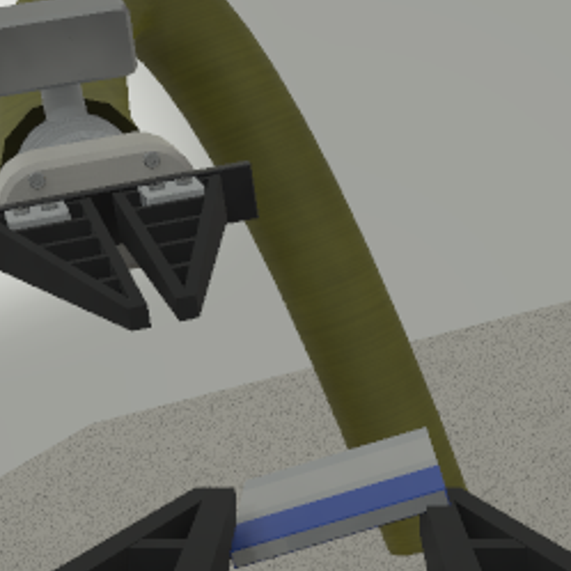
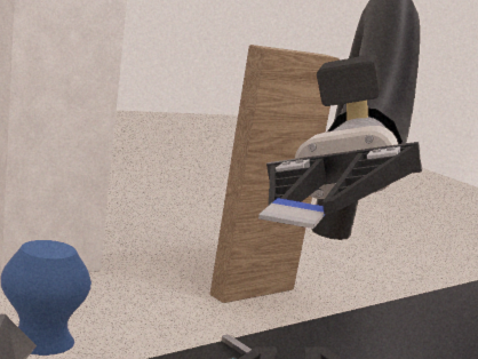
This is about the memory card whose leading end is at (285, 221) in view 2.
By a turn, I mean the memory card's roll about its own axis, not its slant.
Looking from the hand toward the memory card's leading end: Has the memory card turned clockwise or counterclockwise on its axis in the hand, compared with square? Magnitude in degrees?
17 degrees counterclockwise
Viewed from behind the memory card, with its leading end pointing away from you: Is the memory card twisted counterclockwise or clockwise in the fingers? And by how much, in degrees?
17 degrees counterclockwise
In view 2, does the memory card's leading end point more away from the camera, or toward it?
toward
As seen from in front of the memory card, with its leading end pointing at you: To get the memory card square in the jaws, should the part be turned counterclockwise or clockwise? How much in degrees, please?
17 degrees counterclockwise
